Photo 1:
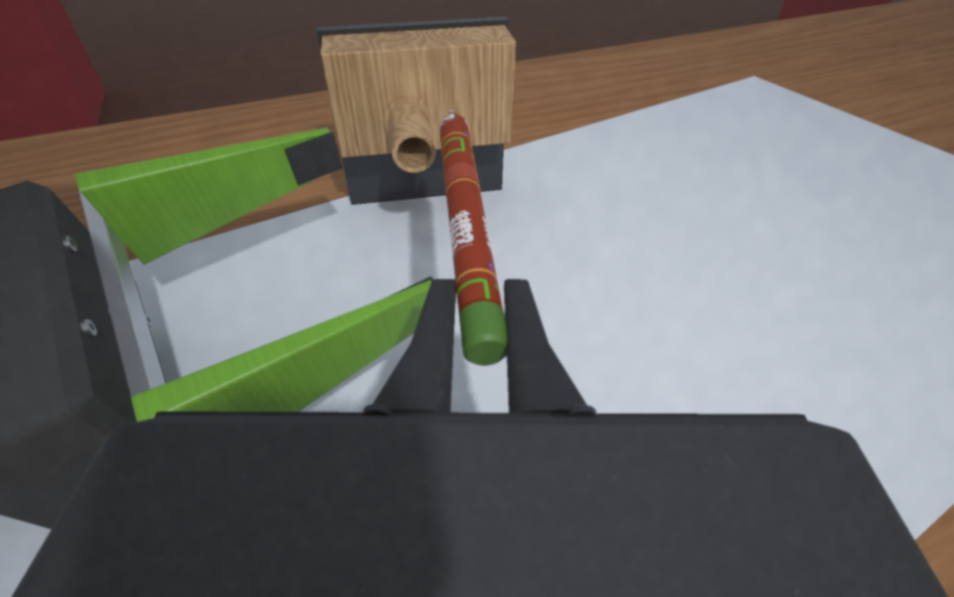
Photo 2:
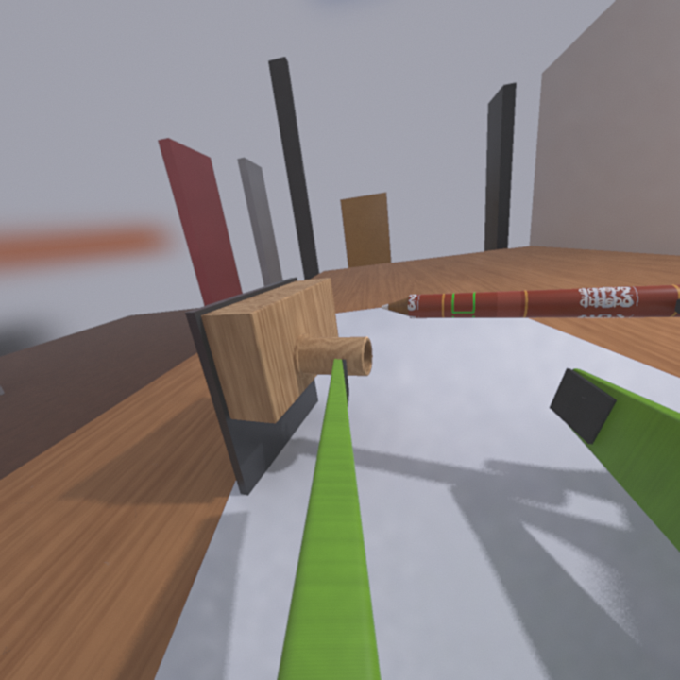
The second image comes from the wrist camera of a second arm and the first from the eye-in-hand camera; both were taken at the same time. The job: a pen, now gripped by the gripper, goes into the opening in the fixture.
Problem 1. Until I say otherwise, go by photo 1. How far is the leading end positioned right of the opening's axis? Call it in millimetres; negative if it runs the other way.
19
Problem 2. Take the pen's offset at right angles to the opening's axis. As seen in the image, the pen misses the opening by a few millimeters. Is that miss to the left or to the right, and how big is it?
To the right, 19 mm
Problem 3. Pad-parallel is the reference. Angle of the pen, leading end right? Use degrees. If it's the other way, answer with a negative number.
-6
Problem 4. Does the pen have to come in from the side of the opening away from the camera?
No
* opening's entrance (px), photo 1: [414, 153]
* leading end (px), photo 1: [451, 111]
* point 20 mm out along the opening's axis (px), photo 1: [419, 178]
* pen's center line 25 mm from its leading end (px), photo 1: [455, 142]
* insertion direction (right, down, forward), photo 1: [-0.18, -0.68, 0.71]
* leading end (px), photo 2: [381, 307]
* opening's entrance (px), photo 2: [368, 356]
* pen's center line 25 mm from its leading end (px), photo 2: [436, 306]
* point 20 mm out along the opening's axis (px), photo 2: [413, 356]
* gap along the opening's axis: 5 mm
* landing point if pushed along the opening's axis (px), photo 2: [372, 307]
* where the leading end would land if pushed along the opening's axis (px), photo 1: [449, 106]
